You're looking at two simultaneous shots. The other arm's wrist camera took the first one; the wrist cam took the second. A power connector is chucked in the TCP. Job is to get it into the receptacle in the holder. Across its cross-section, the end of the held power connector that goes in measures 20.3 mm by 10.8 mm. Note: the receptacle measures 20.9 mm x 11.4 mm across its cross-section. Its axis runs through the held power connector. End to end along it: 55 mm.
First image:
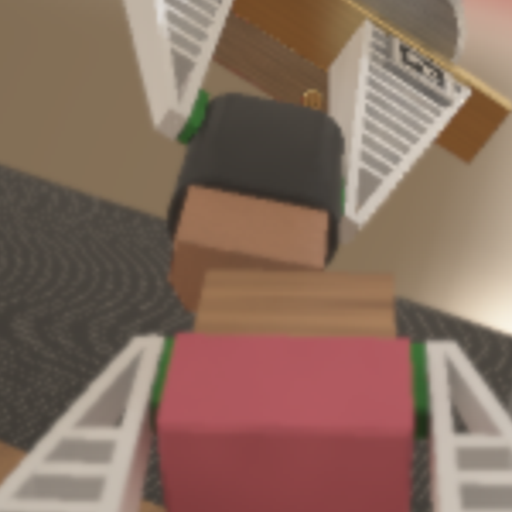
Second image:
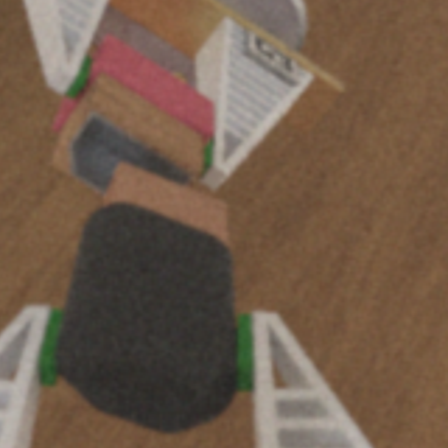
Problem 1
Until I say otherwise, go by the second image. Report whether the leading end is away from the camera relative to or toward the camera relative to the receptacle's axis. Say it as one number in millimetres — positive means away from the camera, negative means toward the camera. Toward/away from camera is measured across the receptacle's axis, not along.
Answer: 3.0
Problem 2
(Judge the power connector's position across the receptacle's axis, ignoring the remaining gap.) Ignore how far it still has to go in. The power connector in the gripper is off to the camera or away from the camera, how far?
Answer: Away from the camera, 3.0 mm.
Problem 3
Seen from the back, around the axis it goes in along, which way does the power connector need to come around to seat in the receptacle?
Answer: Clockwise
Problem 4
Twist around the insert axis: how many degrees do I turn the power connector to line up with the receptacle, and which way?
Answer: 11°, clockwise
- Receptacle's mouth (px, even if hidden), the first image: (300, 318)
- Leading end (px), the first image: (243, 287)
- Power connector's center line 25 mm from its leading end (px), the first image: (257, 203)
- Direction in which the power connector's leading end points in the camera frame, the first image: [0.07, 0.52, -0.85]
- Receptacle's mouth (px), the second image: (125, 170)
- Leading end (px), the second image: (162, 207)
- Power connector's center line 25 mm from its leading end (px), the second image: (154, 280)
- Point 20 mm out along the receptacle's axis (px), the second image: (115, 221)
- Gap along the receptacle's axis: 6.6 mm
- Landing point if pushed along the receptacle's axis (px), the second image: (163, 190)
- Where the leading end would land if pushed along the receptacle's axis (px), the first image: (238, 313)
